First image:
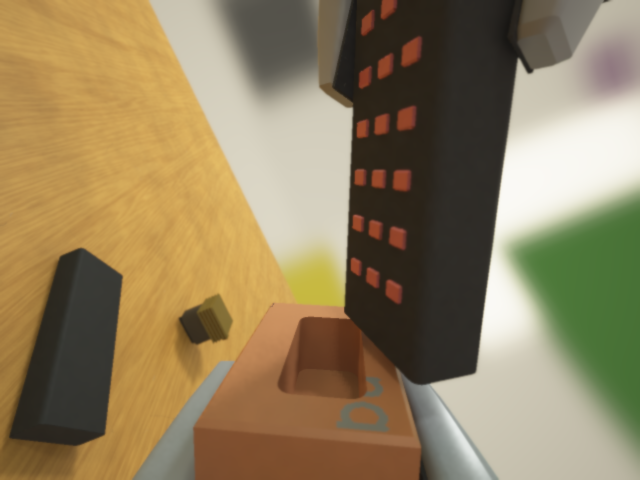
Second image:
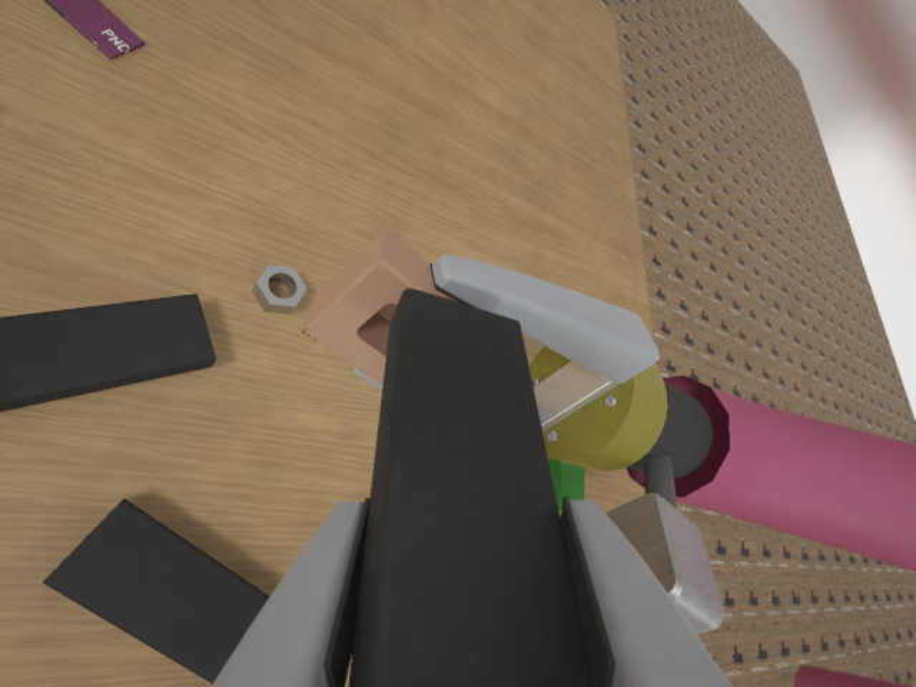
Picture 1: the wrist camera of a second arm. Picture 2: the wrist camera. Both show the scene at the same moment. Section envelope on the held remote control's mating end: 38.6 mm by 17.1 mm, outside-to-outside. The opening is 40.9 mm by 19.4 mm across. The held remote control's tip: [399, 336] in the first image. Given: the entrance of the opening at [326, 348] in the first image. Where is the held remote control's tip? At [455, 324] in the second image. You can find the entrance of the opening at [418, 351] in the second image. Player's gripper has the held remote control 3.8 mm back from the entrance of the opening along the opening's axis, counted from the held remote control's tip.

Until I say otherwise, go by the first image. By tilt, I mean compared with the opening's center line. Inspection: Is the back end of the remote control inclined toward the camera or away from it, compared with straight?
The back end is inclined 3° toward the camera.
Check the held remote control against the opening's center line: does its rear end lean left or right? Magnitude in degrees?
0°
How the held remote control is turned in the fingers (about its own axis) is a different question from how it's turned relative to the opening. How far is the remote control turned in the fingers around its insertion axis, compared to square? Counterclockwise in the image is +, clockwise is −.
-24°
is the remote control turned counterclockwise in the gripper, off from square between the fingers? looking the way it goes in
no
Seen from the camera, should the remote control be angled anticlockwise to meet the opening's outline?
No
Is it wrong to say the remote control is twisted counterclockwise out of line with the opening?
No
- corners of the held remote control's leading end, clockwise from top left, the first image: [341, 310], [389, 304], [482, 373], [414, 388]
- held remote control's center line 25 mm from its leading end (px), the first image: [406, 244]
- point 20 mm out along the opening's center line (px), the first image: [328, 275]
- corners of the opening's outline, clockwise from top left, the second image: [352, 333], [391, 299], [480, 368], [441, 395]
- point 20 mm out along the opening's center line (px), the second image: [414, 395]
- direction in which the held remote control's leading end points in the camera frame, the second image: [-0.02, -0.66, 0.75]
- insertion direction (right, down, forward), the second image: [0.01, -0.64, 0.77]
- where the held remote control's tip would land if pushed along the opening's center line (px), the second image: [455, 317]
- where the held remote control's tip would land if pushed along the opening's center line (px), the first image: [398, 349]
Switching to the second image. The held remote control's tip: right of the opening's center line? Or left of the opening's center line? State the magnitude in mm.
right, 11.5 mm
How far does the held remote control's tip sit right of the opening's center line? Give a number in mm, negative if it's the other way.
11.5
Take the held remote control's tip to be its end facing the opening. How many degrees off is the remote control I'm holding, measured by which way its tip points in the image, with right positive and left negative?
-2°
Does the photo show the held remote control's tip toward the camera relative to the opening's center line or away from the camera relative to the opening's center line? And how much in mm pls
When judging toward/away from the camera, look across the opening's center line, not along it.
toward, 15.3 mm
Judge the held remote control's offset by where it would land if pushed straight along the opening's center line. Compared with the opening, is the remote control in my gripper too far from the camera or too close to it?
It's too close to the camera.
